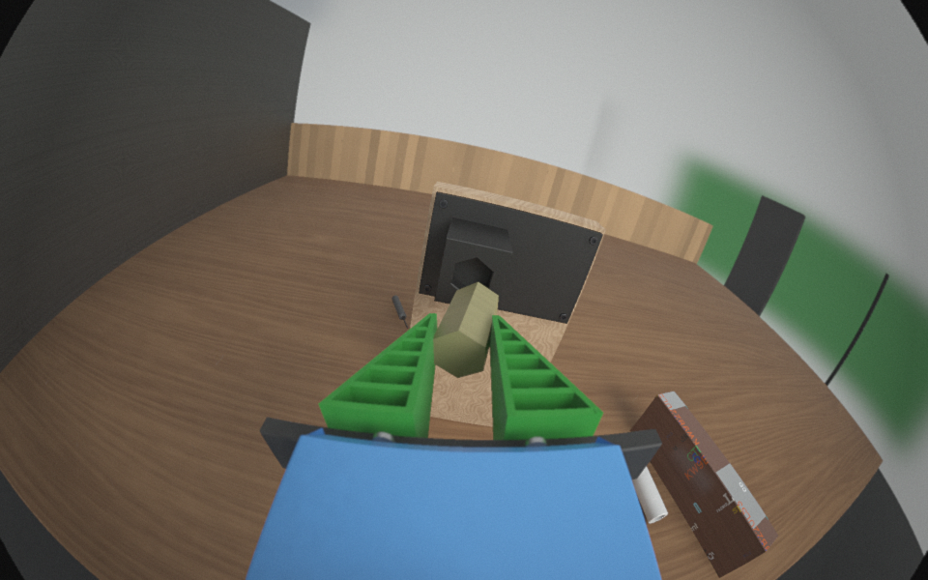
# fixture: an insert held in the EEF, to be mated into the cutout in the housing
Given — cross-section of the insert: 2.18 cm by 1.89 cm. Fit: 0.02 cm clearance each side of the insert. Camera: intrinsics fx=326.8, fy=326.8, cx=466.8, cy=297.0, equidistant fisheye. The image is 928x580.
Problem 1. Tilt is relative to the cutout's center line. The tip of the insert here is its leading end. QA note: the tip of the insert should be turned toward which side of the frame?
Left

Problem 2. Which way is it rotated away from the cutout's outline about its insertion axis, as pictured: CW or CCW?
CCW

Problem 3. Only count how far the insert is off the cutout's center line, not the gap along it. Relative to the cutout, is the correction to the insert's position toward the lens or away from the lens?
Toward the lens

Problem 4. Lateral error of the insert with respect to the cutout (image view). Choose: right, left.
Right

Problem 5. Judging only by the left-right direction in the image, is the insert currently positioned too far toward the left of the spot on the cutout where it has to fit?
No
